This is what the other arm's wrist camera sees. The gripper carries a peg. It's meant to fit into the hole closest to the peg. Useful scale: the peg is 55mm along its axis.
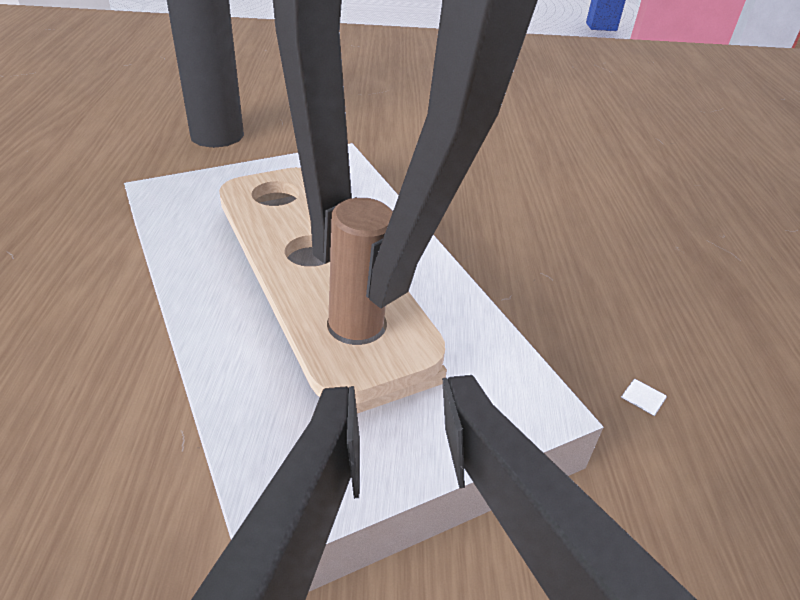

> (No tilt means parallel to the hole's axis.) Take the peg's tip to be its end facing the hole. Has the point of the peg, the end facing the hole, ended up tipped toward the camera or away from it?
Away from it

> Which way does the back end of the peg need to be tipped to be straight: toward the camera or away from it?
The back end needs to be tipped away from the camera.

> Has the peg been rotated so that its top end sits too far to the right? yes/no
yes
